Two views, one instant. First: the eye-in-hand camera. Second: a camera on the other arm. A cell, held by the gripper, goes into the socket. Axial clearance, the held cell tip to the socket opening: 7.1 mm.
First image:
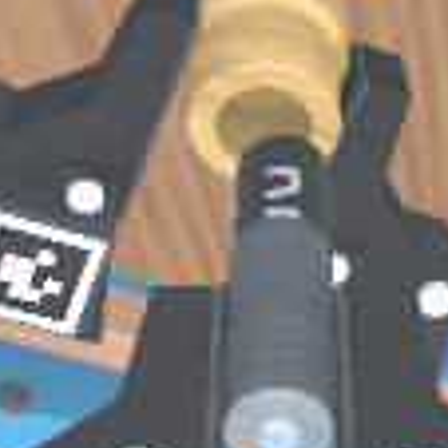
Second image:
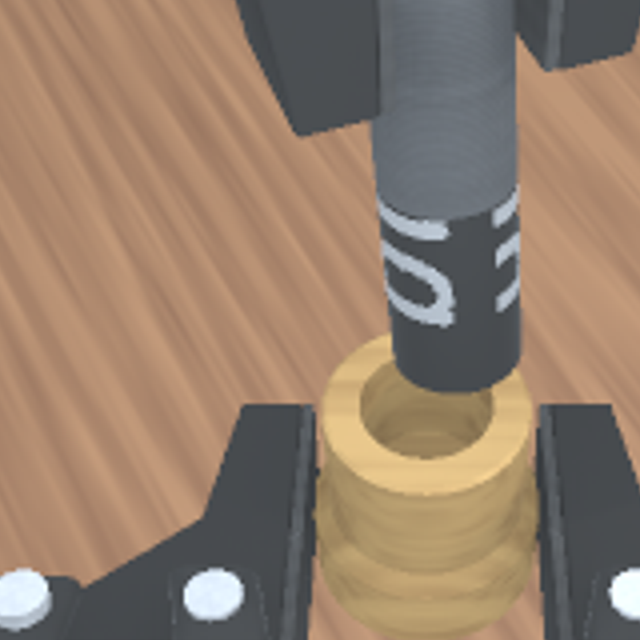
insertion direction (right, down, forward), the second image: [0.00, 0.67, 0.74]
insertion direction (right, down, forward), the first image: [0.02, -0.64, 0.77]
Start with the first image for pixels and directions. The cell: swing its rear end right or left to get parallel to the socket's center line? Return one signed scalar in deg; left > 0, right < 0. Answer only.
-0.5
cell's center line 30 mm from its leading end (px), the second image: (436, 26)
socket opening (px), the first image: (263, 127)
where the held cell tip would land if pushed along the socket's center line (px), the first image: (282, 135)
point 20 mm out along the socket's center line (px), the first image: (261, 241)
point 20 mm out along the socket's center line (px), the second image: (426, 239)
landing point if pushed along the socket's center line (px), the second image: (456, 405)
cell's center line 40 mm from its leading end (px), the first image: (279, 402)
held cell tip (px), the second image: (457, 352)
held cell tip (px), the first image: (282, 173)
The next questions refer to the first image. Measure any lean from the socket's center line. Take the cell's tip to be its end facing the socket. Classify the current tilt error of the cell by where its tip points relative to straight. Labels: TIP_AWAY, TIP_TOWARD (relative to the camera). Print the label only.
TIP_AWAY
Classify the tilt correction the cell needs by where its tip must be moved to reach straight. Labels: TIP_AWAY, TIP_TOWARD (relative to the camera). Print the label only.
TIP_TOWARD
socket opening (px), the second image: (426, 404)
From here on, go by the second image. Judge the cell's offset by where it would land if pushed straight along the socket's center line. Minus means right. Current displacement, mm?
-2.5 mm
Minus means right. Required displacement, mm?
2.5 mm
